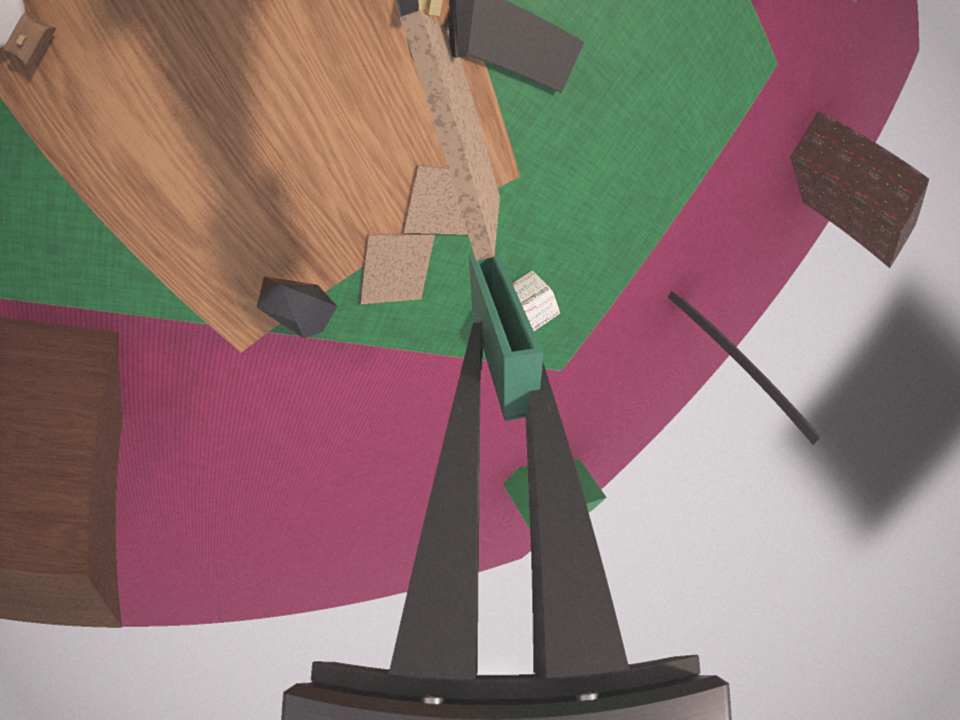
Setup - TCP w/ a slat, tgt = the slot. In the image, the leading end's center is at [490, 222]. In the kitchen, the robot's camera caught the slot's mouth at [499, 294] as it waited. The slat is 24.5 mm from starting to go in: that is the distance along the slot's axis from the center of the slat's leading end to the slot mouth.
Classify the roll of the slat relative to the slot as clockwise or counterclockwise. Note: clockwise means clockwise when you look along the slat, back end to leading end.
Clockwise

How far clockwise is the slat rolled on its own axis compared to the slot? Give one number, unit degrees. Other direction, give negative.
14

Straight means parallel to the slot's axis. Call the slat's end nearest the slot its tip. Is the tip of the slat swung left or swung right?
It's swung right.

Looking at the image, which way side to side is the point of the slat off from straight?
Right

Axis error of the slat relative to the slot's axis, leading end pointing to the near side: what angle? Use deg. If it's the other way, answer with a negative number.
6

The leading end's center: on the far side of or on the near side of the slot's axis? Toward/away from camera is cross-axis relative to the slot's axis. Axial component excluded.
Far side

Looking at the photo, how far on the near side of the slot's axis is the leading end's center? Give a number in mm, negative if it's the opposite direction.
-6.0

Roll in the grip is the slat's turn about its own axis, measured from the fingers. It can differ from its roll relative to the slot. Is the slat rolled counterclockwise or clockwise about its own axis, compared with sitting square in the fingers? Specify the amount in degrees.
15° clockwise

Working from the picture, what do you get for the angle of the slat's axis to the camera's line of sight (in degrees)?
71

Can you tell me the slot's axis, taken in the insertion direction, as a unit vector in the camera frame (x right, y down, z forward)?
[0.04, 0.71, 0.70]

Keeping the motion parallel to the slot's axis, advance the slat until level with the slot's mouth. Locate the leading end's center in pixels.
[491, 284]
